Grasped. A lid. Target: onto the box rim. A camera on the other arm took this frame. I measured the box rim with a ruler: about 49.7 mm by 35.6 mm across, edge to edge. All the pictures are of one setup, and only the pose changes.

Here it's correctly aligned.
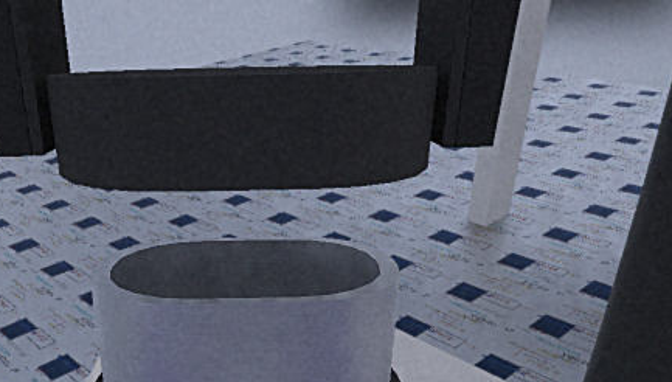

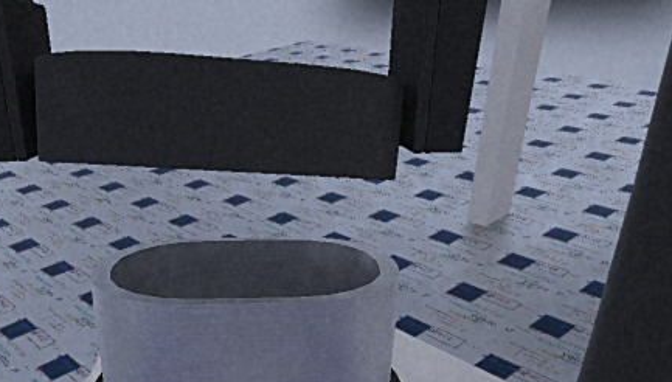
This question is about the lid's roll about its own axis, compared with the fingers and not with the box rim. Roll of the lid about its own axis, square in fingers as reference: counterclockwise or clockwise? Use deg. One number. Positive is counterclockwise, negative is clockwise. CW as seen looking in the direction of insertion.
9.2
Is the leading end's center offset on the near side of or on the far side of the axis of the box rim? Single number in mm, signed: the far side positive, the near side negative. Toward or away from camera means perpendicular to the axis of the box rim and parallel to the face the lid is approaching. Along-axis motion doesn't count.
2
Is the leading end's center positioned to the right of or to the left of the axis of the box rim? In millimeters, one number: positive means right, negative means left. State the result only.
-4
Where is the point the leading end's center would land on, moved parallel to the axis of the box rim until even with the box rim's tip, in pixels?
[221, 261]

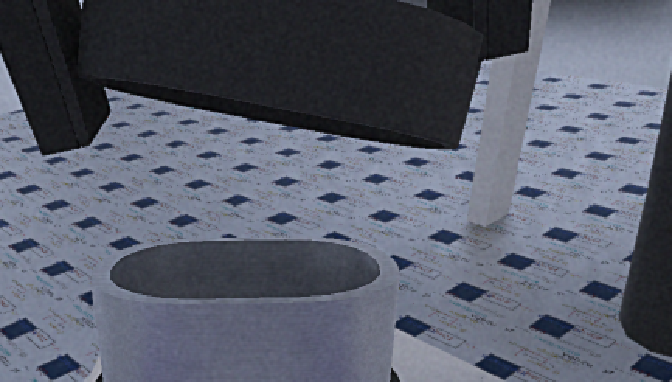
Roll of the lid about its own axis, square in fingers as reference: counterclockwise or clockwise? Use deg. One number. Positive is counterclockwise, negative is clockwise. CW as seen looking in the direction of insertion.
2.7
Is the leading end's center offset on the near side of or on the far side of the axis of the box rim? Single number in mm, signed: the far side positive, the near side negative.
-2
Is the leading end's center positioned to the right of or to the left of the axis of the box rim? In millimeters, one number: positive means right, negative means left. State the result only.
4
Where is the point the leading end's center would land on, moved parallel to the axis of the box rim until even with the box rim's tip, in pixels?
[268, 267]

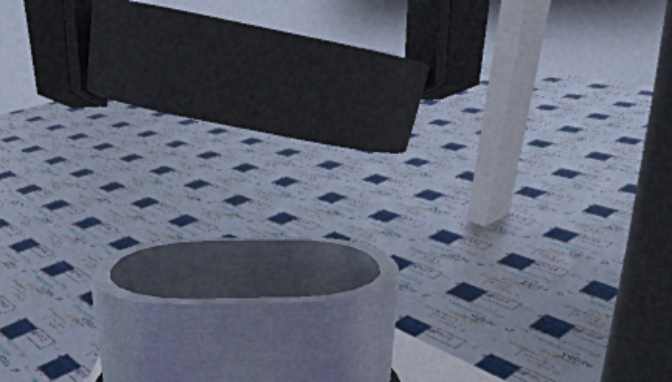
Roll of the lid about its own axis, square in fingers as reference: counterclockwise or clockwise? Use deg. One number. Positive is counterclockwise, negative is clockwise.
0.0
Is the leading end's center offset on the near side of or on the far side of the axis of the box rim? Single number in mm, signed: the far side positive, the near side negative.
16
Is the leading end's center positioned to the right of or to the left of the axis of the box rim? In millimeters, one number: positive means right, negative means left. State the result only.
1
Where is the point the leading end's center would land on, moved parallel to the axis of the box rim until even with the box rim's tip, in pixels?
[250, 239]

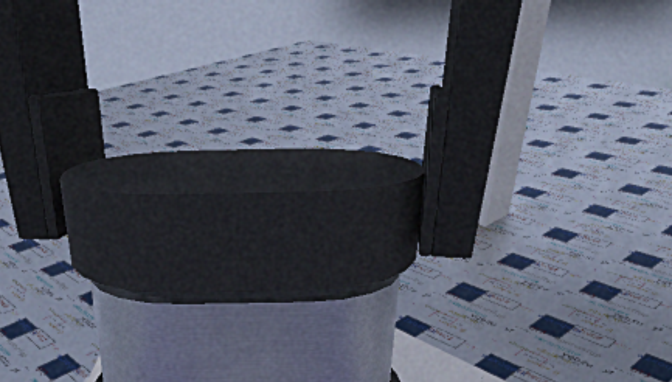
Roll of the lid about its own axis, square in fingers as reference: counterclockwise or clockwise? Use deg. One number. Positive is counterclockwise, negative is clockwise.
12.9
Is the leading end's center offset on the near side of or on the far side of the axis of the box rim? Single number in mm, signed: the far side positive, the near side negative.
0
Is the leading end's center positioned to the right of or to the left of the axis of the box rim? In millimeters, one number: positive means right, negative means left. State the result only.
0
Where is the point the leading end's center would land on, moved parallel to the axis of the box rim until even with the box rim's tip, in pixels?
[243, 264]

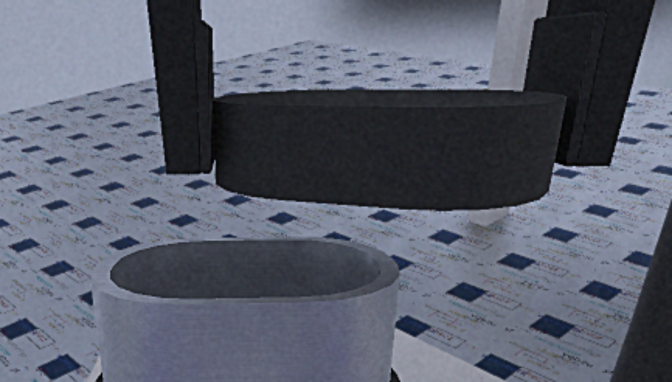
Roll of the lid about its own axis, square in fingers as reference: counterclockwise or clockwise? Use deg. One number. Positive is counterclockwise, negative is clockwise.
-24.8
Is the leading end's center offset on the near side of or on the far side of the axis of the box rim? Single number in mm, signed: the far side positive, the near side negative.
12
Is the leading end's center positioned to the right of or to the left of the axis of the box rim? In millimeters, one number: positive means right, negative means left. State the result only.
21
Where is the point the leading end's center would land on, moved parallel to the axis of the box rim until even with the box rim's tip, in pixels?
[369, 246]

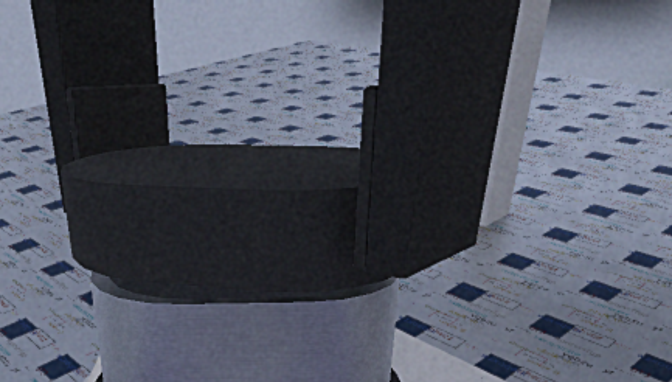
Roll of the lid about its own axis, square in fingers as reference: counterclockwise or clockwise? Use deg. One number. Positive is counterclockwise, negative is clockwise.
24.2
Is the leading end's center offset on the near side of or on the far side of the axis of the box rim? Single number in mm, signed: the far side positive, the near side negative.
0
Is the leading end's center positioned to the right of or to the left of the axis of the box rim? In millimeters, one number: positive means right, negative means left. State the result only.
0
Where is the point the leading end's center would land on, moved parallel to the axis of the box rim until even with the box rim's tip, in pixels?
[242, 265]
